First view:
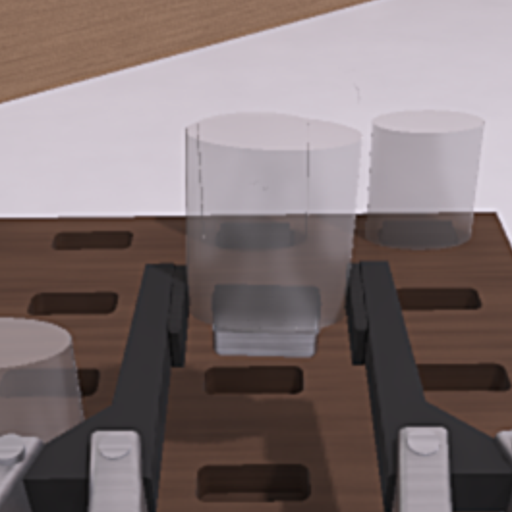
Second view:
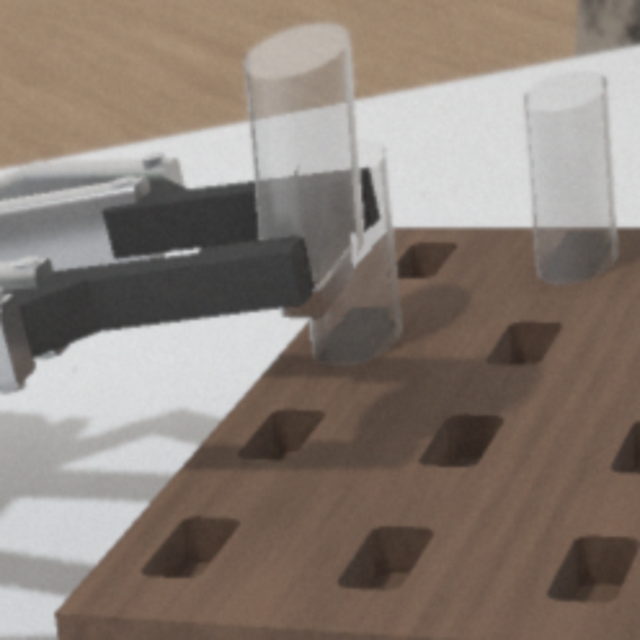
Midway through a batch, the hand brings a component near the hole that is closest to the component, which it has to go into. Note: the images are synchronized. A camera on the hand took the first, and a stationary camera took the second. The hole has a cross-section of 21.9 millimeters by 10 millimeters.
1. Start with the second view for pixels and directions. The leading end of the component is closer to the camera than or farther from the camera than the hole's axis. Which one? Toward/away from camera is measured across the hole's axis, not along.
closer
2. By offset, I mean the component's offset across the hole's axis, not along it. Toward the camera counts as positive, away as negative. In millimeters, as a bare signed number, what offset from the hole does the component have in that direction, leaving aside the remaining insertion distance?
5.7
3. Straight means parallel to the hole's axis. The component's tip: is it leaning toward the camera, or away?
away
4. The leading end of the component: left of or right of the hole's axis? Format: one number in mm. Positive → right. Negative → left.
8.2
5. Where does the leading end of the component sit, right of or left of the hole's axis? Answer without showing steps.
right
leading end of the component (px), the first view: (265,345)
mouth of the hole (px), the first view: (253,482)
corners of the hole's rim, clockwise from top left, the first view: (197,464), (309,463), (311,501), (194,502)
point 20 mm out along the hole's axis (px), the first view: (251,403)
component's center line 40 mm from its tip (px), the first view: (273,145)
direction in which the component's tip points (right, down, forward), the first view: [-0.04, 0.86, 0.50]
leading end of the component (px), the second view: (317,296)
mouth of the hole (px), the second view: (282,434)
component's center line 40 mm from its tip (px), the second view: (298,63)
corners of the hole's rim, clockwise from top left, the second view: (274,409), (329,410), (290,460), (233,458)
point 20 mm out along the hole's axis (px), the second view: (270,323)
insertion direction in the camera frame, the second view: [0.13, 0.94, 0.30]
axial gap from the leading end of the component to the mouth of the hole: 25.7 mm
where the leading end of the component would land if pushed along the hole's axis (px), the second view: (332,442)
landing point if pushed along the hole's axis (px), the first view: (266,447)
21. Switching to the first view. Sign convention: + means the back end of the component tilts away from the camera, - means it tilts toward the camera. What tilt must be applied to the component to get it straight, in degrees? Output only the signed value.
-2
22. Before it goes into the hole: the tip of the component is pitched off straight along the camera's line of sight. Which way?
Toward the lens
